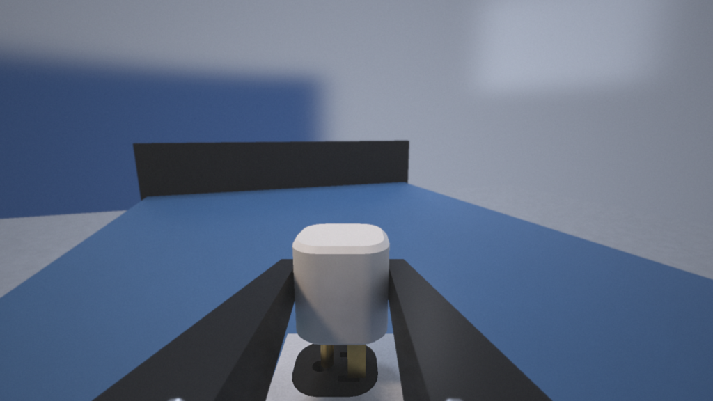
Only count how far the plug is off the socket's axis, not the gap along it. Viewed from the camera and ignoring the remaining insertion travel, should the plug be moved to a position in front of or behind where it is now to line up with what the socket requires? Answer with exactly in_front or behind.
behind

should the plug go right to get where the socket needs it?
no
